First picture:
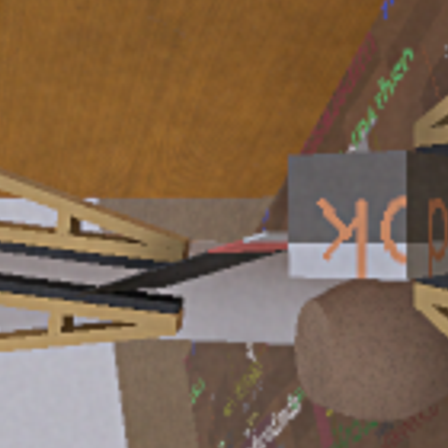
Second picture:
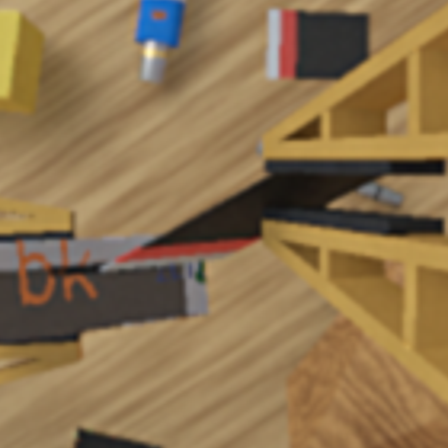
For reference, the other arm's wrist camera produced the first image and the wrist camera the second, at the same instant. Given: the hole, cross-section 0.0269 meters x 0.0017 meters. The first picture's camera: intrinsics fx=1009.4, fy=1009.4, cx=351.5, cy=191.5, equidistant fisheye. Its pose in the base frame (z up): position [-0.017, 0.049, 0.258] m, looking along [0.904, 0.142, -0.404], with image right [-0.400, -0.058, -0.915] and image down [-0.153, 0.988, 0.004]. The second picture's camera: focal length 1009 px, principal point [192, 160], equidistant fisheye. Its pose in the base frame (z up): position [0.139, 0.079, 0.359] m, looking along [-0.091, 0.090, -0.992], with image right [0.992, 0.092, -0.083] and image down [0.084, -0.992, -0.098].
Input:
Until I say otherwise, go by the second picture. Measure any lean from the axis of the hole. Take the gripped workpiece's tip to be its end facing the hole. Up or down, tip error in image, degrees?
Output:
Down 15.5°
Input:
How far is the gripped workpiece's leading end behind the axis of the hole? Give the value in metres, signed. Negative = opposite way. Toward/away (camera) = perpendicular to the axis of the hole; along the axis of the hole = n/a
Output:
0.000
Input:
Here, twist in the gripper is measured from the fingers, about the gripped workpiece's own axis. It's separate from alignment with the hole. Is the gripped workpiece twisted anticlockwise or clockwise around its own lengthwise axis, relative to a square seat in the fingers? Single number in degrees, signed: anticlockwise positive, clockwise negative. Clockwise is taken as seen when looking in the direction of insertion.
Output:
1.0
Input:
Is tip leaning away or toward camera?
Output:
away
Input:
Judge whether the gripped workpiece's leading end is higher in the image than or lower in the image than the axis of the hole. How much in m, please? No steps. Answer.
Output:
0.000 m
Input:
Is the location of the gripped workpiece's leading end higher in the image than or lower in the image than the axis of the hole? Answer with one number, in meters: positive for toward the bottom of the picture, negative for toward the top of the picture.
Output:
0.000
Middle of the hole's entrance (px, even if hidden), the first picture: [378, 233]
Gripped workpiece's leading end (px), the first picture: [308, 232]
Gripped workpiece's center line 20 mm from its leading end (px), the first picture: [200, 266]
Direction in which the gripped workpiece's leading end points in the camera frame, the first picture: [0.88, -0.29, -0.39]
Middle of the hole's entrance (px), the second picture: [113, 266]
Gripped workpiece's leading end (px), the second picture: [164, 263]
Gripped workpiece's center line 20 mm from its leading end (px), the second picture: [251, 218]
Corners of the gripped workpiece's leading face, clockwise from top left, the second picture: [102, 268], [219, 256], [219, 259], [103, 271]
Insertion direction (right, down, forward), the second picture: [-0.72, 0.13, 0.68]
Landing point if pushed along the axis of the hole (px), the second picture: [113, 267]
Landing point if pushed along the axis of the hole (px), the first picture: [378, 232]
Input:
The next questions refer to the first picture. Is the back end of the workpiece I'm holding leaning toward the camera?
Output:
Yes.
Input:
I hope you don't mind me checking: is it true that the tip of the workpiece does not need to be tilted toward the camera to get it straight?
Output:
No
